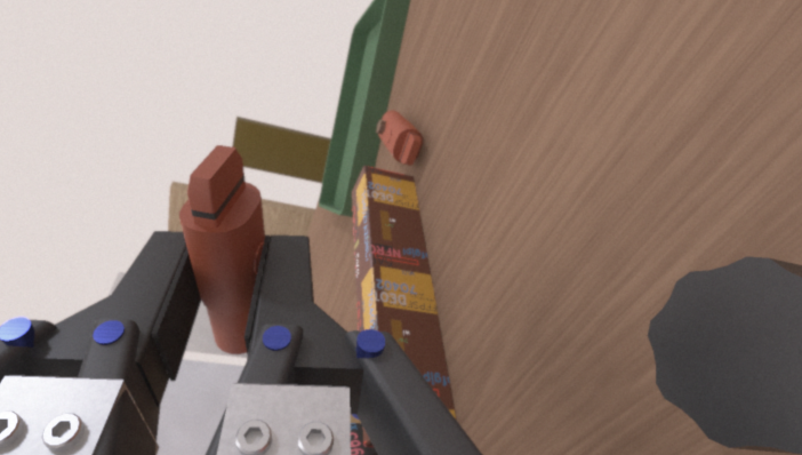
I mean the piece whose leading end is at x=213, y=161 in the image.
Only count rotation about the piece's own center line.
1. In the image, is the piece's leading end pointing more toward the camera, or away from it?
toward
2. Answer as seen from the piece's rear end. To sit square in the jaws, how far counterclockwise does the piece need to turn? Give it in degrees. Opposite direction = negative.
-13
